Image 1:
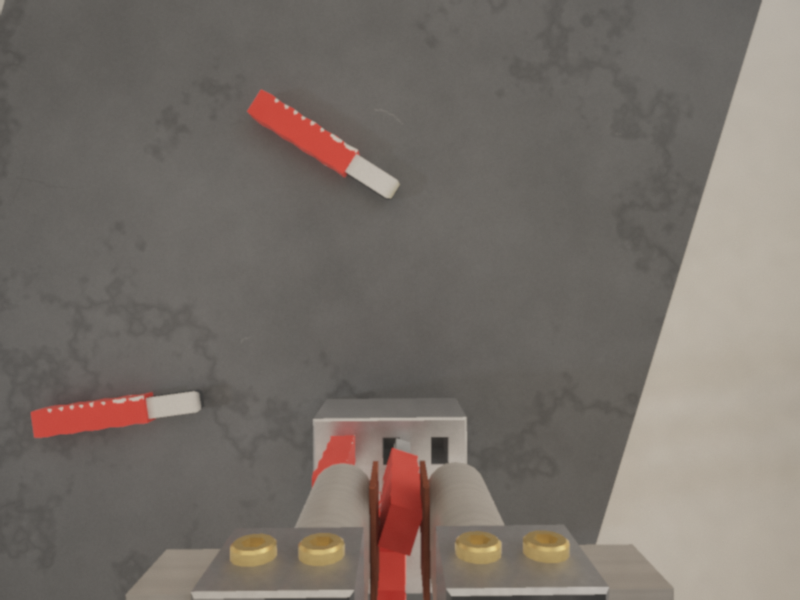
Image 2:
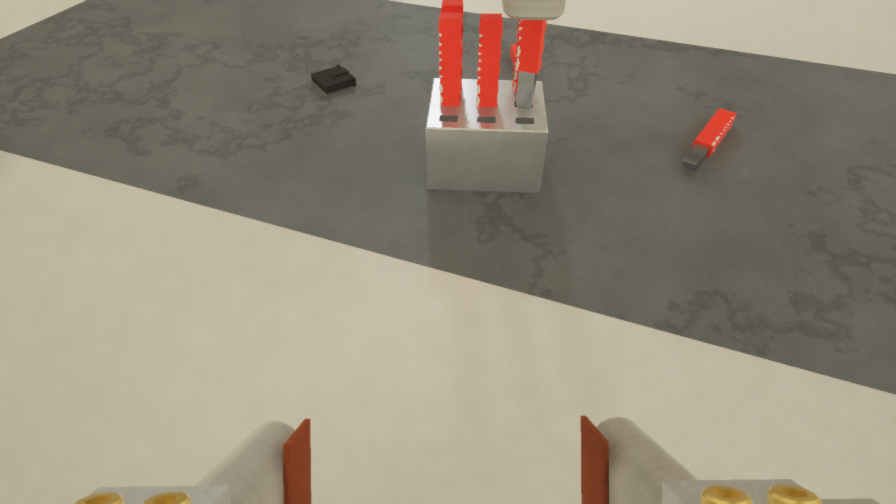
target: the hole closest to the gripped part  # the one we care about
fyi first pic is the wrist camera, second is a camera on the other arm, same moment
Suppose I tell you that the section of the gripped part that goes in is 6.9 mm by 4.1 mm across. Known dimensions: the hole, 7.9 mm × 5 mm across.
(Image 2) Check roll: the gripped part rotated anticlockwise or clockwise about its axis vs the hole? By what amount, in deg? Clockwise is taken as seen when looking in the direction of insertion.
clockwise, 18°
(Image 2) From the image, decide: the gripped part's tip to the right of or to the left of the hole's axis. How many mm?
right, 0.4 mm
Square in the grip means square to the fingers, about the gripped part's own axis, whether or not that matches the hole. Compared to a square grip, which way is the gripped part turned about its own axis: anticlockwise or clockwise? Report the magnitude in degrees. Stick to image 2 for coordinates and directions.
clockwise, 18°
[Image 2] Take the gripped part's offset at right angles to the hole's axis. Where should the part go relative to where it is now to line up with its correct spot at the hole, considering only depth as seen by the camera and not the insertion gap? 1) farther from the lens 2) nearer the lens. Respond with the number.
1
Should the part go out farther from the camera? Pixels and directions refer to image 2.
Yes
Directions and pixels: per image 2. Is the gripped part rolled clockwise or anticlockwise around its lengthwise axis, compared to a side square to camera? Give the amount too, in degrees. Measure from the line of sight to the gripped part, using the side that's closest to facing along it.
Unclear from this view: somewhere between 20° clockwise and 9° anticlockwise. A closer look or another angle would help.
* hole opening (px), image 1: (391, 451)
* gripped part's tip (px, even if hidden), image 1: (399, 450)
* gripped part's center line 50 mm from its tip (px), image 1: (400, 519)
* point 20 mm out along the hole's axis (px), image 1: (390, 473)
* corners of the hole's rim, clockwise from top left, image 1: (382, 437), (400, 437), (400, 464), (382, 465)
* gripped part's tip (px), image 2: (524, 106)
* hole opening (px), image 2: (523, 104)
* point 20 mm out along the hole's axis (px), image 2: (528, 60)
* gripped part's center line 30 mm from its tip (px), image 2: (531, 38)
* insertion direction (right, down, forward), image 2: [0.00, 0.72, 0.70]
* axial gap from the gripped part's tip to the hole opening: 0.2 mm
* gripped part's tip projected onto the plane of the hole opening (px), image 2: (524, 106)
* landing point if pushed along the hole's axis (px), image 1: (399, 450)
